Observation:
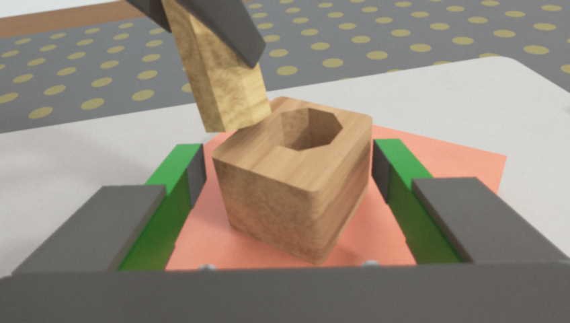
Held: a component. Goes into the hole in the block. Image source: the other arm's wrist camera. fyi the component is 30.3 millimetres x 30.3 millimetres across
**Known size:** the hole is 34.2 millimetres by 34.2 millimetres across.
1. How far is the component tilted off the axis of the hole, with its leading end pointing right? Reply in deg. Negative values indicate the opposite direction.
7.1

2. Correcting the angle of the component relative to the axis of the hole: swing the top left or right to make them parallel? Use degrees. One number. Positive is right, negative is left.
7.1

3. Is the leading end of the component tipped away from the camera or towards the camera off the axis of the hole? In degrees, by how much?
towards, 16.7°

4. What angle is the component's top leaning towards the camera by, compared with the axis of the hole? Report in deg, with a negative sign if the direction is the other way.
-16.7

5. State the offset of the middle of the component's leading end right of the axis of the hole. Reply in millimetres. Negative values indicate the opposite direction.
-30

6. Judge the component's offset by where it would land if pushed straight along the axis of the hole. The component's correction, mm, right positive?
30 mm
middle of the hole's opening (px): [303, 127]
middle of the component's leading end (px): [238, 120]
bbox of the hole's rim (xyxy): [266, 108, 341, 150]
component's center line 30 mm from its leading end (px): [218, 54]
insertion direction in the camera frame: [0.09, 0.79, 0.61]
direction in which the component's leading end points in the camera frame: [0.24, 0.90, 0.36]
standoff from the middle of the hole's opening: 8 mm
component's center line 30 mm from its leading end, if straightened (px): [226, 58]
